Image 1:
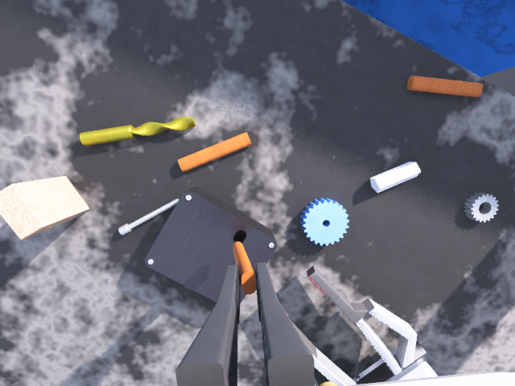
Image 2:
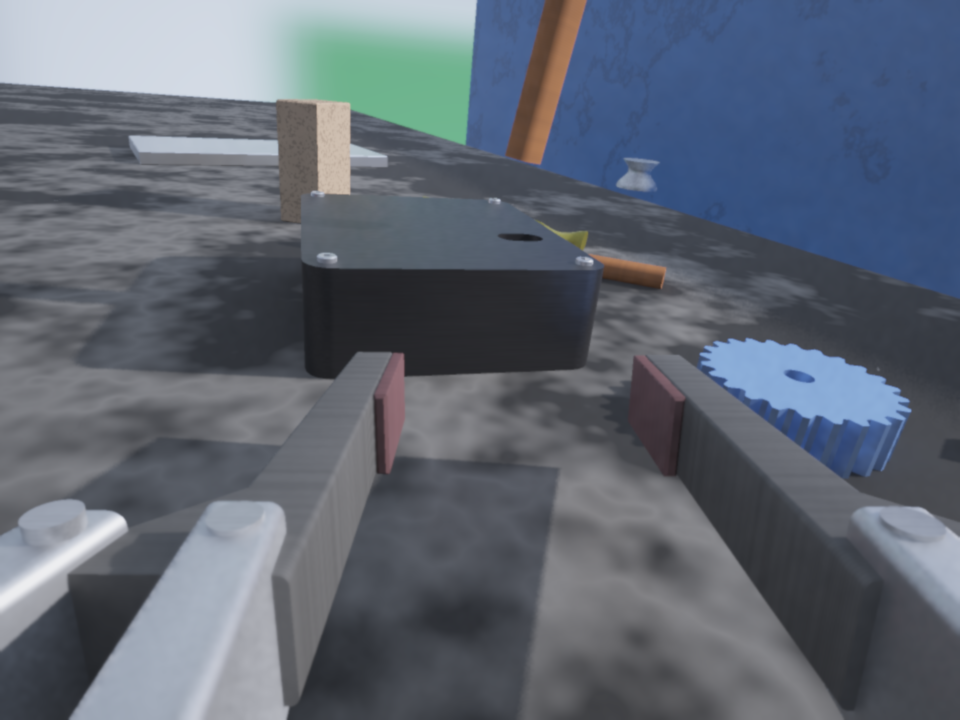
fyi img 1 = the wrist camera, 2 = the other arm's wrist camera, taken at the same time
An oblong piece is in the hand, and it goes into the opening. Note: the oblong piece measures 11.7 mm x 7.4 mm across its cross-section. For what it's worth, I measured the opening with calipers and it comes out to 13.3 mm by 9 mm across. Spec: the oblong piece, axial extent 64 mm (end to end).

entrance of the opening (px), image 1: (239, 237)
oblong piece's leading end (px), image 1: (238, 249)
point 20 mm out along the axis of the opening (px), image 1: (239, 246)
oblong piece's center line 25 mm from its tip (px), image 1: (241, 259)
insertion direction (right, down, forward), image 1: [-0.06, -0.17, 0.98]
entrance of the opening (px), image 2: (520, 237)
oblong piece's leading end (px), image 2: (522, 159)
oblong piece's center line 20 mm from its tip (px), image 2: (544, 81)
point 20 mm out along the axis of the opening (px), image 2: (528, 164)
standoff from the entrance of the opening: 21.1 mm
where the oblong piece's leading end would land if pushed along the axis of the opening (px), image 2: (513, 237)
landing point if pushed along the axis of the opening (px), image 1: (238, 239)
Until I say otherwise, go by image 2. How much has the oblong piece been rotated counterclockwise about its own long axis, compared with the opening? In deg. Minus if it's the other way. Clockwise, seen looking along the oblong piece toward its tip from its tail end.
35
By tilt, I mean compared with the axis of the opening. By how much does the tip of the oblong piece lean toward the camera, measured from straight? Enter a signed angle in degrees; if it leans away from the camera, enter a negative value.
2°
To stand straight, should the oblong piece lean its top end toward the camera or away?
toward
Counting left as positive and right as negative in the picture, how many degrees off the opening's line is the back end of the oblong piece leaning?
-9°
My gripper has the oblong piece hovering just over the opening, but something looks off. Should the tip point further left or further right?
Further right.
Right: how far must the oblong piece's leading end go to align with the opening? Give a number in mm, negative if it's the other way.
1.8
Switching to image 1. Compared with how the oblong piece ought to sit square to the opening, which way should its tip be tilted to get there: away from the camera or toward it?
Toward it
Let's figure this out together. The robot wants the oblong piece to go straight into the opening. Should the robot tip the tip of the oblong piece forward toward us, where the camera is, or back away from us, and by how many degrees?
Forward toward us, 8 degrees.
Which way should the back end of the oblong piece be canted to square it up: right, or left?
It should be canted left.
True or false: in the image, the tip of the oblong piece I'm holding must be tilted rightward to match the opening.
True
